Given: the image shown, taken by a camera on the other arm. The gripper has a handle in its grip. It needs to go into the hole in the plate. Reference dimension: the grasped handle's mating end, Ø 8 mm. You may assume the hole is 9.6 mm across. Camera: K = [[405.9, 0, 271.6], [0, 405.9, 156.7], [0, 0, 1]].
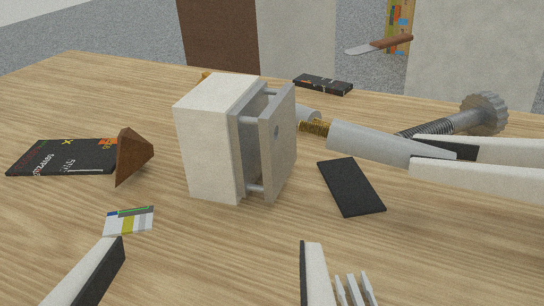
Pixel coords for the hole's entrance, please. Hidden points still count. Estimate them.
(276, 133)
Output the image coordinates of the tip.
(299, 125)
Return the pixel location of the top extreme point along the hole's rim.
(277, 125)
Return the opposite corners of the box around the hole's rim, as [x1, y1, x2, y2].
[274, 125, 278, 140]
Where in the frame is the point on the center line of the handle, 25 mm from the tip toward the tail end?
(336, 135)
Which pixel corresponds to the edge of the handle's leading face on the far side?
(300, 125)
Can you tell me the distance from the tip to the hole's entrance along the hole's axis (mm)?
12
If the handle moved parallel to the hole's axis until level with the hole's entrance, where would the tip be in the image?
(281, 123)
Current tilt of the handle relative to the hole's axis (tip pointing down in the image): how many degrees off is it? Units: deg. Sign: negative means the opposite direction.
-8
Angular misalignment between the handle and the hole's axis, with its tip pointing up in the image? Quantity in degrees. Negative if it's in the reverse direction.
8
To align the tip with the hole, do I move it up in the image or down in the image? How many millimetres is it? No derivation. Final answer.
7 mm down
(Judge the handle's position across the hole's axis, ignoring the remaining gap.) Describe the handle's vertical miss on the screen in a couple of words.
Too far up
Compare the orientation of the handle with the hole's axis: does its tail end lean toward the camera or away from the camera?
Away
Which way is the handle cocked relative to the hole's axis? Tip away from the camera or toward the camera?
Toward
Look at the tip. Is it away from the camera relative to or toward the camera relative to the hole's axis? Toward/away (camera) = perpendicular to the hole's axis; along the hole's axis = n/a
Away
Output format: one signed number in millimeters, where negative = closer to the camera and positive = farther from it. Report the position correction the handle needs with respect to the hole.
-9
